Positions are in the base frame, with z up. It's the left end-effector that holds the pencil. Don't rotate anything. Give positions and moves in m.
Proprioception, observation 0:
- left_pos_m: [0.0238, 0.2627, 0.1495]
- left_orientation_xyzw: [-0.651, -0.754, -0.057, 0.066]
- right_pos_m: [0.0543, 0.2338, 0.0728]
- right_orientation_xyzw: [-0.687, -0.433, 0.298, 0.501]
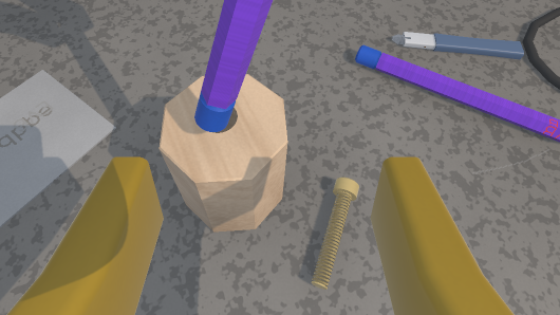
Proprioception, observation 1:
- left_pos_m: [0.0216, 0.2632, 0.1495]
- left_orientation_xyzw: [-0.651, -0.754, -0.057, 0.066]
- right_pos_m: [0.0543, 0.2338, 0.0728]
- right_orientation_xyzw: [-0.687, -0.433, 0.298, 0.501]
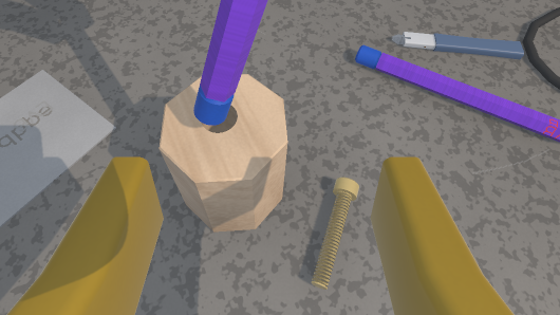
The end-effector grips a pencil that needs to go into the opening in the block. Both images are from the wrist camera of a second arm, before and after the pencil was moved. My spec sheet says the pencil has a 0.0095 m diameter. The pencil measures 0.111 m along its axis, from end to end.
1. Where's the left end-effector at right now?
[0.0216, 0.2632, 0.1495]

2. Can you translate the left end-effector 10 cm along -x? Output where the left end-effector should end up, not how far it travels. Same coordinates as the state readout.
[-0.0784, 0.2632, 0.1495]

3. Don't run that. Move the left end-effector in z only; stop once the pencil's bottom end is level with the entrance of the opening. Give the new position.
[0.0216, 0.2632, 0.1425]

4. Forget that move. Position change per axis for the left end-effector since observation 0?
[-0.0022, 0.0005, 0.0000]
